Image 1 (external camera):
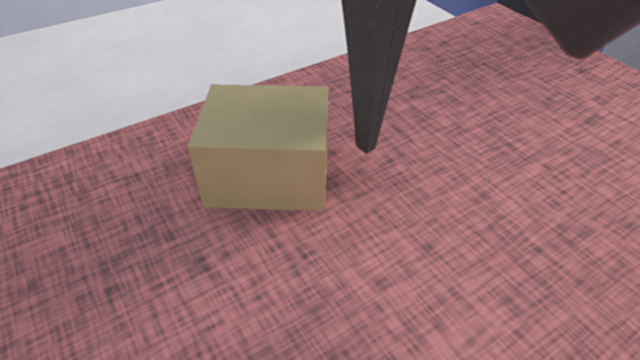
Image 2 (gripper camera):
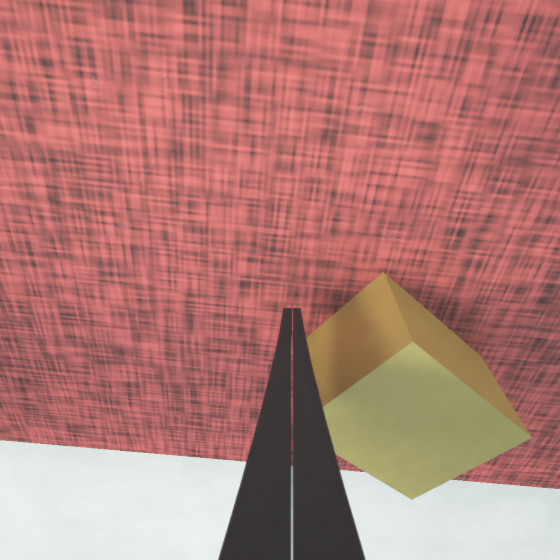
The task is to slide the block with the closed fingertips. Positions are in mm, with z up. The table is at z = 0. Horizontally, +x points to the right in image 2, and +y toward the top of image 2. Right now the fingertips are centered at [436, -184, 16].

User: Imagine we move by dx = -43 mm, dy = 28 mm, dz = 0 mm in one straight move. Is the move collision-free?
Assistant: Yes.
